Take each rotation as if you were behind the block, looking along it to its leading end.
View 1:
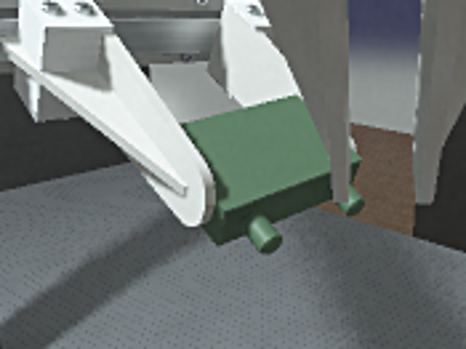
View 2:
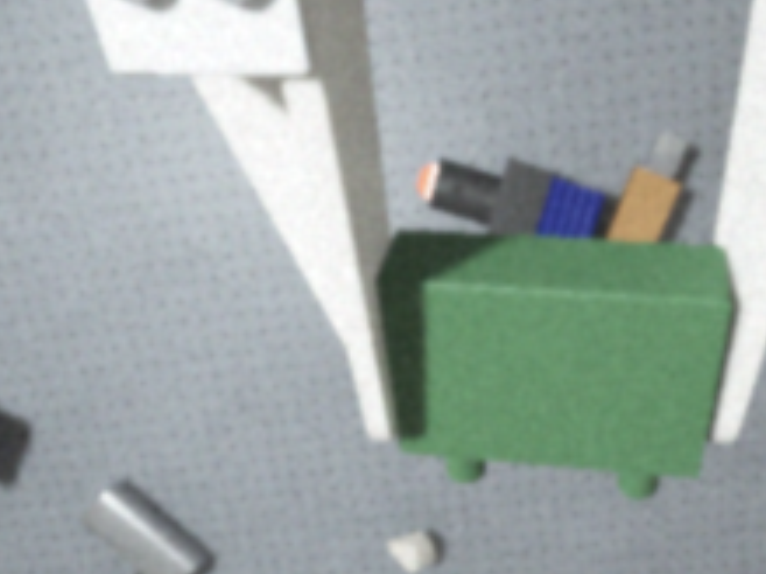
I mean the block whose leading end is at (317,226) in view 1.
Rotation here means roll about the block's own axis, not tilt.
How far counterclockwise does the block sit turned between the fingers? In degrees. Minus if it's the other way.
-7

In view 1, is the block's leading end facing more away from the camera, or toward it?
toward

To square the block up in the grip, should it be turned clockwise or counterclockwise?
counterclockwise

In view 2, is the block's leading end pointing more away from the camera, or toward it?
away
